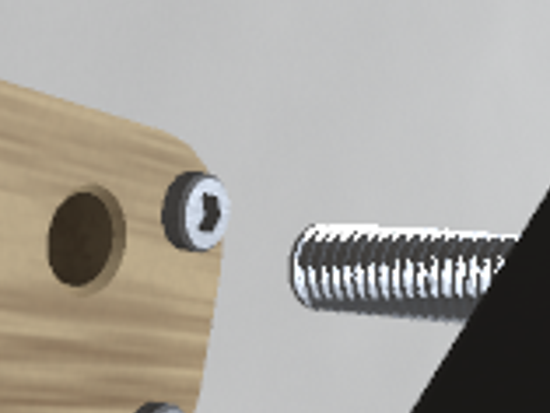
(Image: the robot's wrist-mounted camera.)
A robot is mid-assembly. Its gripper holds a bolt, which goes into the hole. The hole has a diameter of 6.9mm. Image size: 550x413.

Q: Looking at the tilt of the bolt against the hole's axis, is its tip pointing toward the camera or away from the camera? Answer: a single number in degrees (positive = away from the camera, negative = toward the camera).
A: 7.0
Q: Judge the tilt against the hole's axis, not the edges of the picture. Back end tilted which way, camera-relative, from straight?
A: Toward the camera.
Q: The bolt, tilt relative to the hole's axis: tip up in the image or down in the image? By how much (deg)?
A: down, 2.5°
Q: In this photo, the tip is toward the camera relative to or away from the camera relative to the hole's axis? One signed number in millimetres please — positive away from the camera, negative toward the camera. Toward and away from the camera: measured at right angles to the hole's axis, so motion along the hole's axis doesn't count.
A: -0.1
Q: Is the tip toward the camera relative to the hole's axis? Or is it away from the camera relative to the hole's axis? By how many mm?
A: toward, 0.1 mm
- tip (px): (315, 266)
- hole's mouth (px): (87, 240)
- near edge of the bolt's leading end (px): (286, 262)
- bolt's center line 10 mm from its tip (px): (437, 276)
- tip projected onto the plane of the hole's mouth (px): (87, 236)
